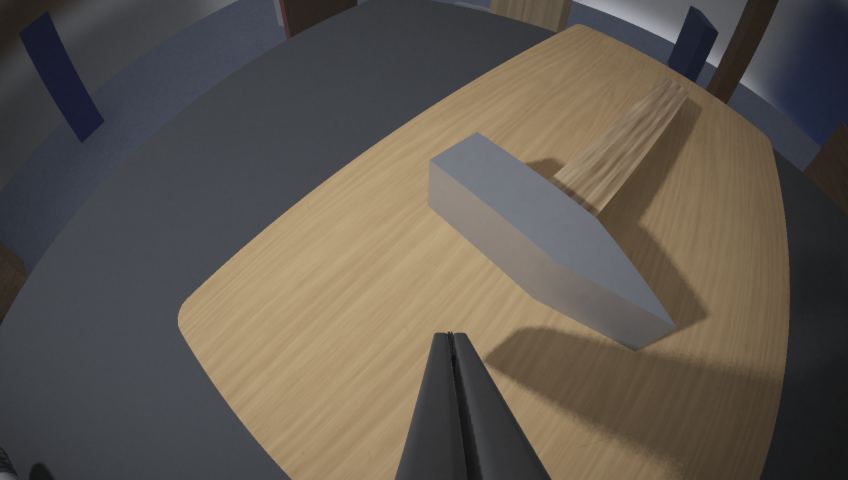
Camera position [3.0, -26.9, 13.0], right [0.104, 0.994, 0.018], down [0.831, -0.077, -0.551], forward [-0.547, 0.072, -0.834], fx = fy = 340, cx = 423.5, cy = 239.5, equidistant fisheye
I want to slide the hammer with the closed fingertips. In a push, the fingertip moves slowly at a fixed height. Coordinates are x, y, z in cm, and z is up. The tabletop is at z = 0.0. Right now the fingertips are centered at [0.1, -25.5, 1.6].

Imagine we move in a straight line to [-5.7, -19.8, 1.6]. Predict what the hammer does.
It slides along with almost no turn.

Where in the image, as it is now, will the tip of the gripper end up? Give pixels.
[554, 205]

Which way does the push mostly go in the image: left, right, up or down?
up

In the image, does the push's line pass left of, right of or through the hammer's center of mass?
Through it

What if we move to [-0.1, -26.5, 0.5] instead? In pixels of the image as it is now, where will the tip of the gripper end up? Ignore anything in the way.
[420, 353]

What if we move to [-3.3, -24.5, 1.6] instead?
[462, 260]

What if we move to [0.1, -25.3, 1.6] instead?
[457, 347]
